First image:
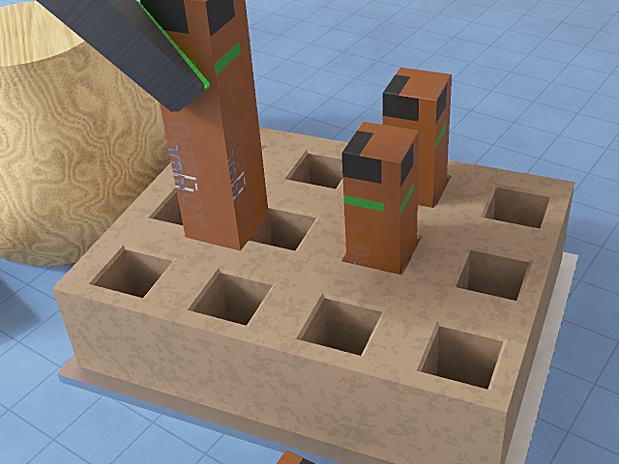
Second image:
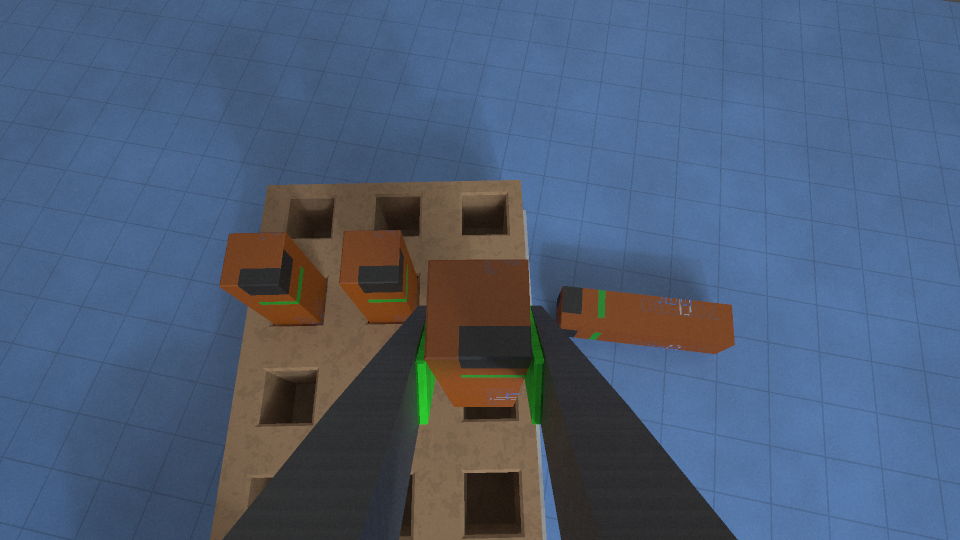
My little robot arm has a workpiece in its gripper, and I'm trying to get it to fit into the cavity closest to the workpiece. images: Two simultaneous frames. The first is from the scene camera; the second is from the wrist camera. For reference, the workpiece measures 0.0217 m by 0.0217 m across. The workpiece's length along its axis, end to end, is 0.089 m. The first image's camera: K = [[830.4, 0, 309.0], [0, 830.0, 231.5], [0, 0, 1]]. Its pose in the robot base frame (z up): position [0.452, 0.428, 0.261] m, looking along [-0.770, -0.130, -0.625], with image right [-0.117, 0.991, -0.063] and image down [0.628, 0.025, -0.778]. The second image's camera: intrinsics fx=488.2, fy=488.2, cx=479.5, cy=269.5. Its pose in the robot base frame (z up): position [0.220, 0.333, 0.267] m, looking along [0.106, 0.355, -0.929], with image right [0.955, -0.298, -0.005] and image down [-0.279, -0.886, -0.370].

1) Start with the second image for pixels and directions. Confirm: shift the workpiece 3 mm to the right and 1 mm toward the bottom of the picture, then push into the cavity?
Yes. It's already straight, so go ahead.
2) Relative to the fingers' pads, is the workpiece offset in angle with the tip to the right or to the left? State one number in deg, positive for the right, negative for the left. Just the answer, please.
1
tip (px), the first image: (227, 226)
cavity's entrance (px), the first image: (232, 295)
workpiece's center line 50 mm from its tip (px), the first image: (209, 101)
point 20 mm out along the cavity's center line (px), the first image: (225, 255)
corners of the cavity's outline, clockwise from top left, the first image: (219, 270), (272, 283), (246, 323), (191, 308)
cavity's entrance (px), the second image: (489, 391)
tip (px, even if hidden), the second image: (483, 377)
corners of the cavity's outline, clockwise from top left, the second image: (463, 366), (513, 365), (516, 418), (463, 419)
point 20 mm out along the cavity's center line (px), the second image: (489, 384)
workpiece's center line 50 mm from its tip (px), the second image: (481, 348)
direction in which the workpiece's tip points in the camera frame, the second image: [0.02, 0.37, 0.93]
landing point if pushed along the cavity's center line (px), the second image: (483, 389)
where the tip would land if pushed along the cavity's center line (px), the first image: (238, 292)
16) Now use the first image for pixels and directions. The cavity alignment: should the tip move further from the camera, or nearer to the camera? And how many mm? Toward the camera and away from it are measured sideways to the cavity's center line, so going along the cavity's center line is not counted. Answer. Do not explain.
nearer, 1 mm
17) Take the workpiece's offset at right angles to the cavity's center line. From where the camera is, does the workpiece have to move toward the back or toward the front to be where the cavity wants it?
front
